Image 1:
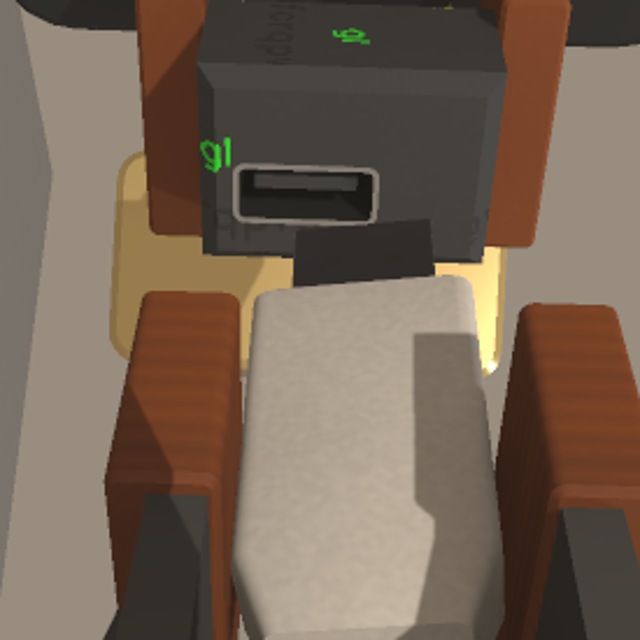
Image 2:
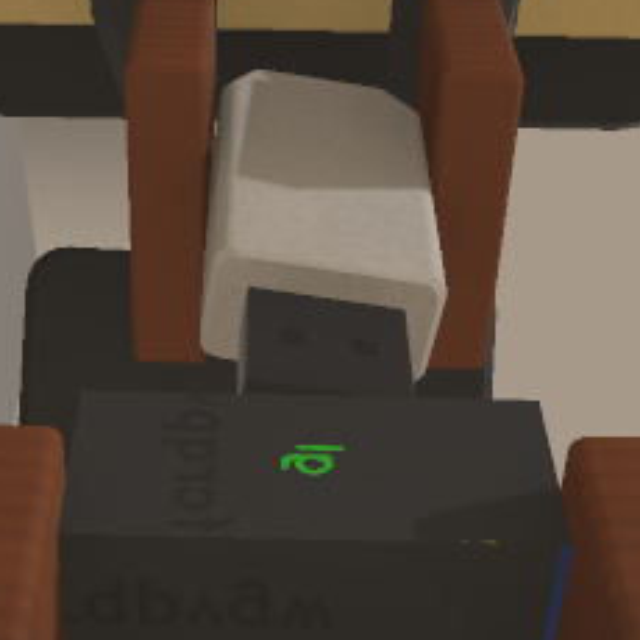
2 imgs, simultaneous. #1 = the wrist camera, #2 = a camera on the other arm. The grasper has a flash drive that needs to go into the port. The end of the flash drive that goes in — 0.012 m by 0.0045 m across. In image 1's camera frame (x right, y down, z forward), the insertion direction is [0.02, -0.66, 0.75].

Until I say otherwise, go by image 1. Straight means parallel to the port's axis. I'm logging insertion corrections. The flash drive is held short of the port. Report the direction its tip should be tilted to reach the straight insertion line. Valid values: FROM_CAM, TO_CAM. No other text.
FROM_CAM
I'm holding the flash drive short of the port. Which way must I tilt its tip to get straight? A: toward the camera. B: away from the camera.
B
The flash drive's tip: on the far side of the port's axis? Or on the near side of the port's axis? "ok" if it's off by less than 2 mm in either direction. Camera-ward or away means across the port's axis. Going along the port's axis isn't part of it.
ok
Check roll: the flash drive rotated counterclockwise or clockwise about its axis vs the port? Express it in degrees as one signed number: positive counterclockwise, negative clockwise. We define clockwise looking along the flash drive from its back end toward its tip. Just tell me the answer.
8.1
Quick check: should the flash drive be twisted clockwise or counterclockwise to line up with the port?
clockwise
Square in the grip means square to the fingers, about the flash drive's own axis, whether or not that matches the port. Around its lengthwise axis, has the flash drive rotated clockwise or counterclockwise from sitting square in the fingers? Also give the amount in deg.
Counterclockwise, 8.1 deg
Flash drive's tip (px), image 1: (364, 244)
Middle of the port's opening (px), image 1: (305, 195)
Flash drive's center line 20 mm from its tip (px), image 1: (366, 388)
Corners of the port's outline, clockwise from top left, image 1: (238, 168), (374, 172), (371, 221), (238, 217)
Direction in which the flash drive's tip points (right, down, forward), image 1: [0.02, -0.69, 0.72]
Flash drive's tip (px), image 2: (325, 414)
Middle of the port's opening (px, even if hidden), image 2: (245, 485)
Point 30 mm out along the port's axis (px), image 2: (250, 263)
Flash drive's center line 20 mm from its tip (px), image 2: (319, 267)
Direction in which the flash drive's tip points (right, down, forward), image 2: [-0.01, 0.69, -0.73]
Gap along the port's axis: 9 mm
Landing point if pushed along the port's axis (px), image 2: (329, 493)
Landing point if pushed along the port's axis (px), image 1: (363, 192)
